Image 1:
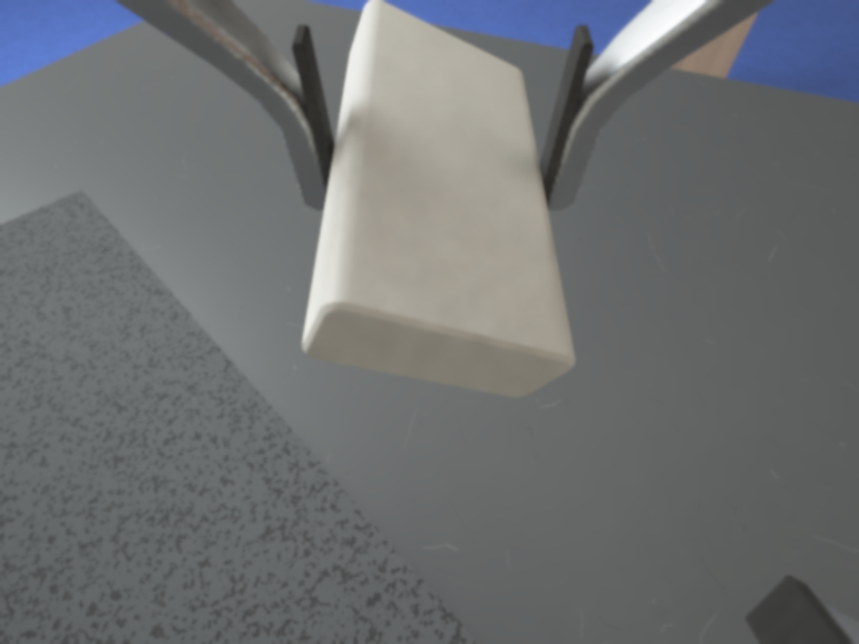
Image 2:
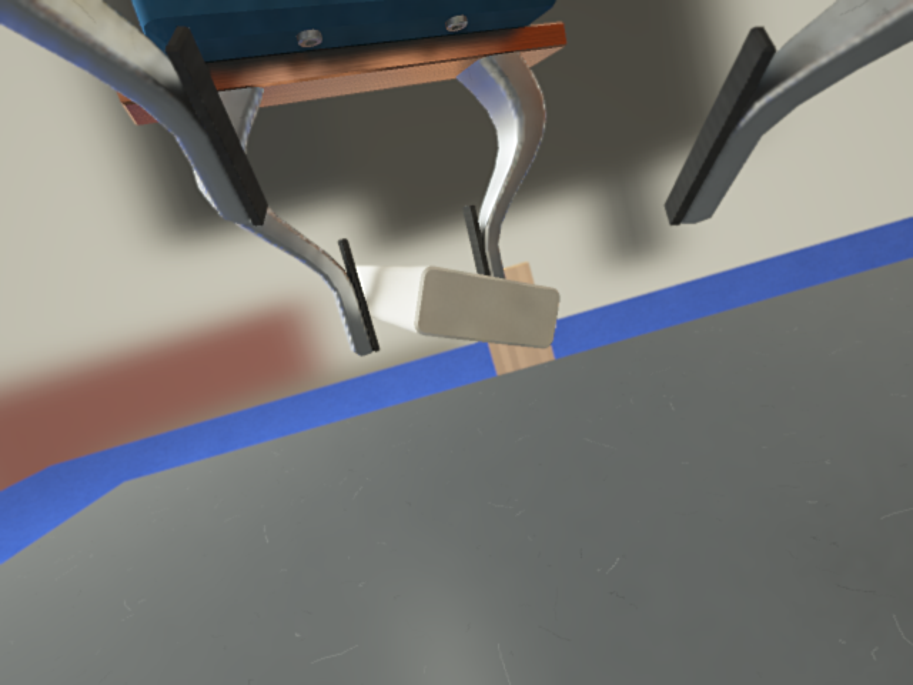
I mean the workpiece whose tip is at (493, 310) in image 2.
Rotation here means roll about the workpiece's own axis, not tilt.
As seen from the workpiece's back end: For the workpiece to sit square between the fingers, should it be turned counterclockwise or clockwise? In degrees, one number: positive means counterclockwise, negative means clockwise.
-25
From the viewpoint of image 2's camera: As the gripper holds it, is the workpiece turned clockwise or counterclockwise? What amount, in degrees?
Clockwise, 25 degrees
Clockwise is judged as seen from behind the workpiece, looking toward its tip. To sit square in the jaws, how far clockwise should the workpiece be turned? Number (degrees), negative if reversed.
25
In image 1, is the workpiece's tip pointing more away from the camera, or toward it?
Toward
